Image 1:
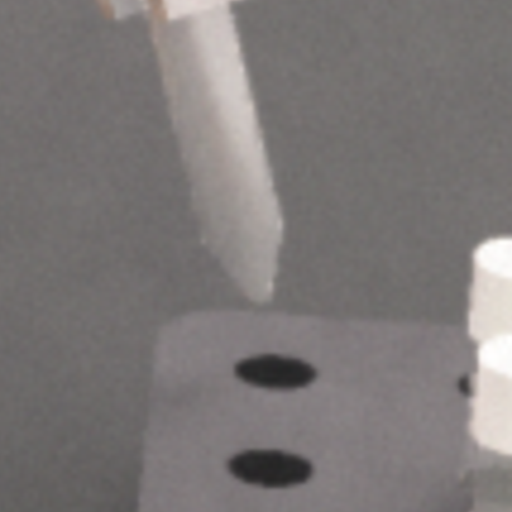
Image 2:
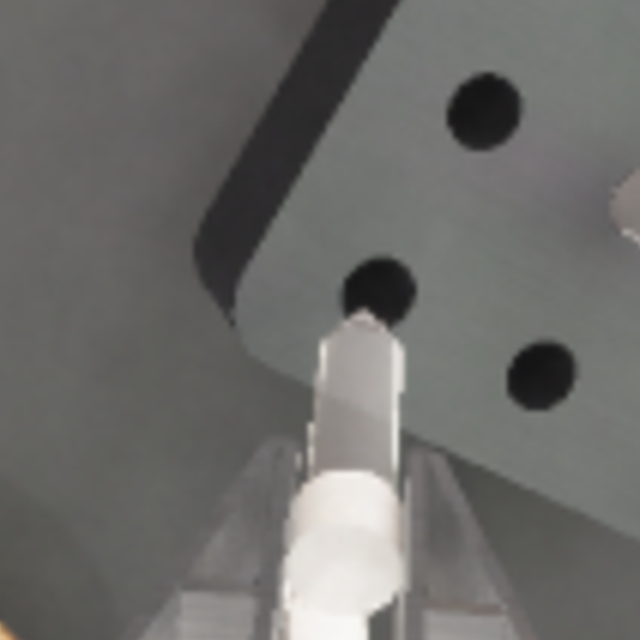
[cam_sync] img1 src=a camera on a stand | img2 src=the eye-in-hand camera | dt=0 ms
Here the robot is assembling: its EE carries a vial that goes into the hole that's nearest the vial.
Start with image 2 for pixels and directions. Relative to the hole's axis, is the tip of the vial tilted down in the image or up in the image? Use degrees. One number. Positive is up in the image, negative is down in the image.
9.1
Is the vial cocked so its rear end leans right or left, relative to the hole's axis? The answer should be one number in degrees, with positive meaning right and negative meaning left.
-19.3
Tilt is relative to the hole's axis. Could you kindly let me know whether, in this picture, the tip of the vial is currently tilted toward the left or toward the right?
The tip is tilted toward the right.
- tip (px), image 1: x=260, y=301
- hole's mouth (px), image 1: x=275, y=372
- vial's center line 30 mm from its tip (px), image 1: x=197, y=52
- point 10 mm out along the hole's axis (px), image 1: x=281, y=293
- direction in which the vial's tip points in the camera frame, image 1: [0.25, 0.92, 0.29]
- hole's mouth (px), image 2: x=378, y=294
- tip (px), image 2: x=363, y=319
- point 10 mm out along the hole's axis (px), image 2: x=403, y=321
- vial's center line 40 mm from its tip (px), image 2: x=348, y=516
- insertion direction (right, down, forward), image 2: [-0.29, -0.27, 0.92]
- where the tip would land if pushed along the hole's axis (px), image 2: x=346, y=299
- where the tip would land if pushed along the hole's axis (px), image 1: x=256, y=358
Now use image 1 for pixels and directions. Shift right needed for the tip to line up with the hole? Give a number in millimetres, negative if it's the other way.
2.4
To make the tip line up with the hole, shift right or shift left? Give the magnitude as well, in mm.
right, 2.4 mm
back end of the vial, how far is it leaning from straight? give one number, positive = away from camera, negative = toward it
+12.0°
